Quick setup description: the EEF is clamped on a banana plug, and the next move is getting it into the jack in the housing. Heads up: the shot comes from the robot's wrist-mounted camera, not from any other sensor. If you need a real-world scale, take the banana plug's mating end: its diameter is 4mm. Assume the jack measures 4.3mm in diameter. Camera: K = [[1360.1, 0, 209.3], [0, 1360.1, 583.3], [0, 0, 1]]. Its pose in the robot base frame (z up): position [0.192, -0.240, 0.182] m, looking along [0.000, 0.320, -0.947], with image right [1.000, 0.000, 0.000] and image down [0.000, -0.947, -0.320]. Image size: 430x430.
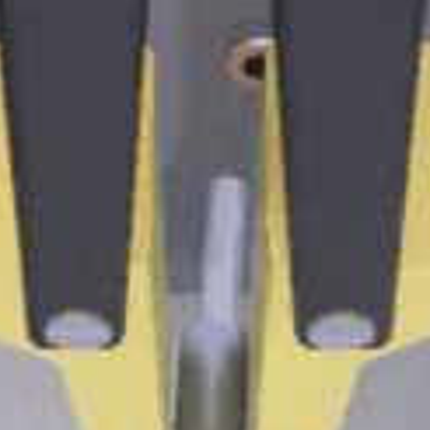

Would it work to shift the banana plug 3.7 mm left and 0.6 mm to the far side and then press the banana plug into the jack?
No. That move goes the wrong way. Swing the banana plug's rear end 4.1 deg right and 2.5 deg to the near side, pivoting on its tip. Shift the banana plug 3.7 mm right and 0.6 mm to the far side. Then guide it straight in.

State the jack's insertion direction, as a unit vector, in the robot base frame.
[0.00, 1.00, 0.00]

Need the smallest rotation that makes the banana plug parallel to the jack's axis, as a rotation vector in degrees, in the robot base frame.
[-3, 0, 4]
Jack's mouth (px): (261,66)
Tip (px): (228,182)
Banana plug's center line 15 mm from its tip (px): (218,311)
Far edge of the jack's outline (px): (261,79)
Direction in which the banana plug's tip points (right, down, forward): [0.07, -0.96, 0.28]
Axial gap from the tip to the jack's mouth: 15.2 mm
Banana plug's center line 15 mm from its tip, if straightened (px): (228,308)
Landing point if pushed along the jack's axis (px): (227,64)
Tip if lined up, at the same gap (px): (263,185)
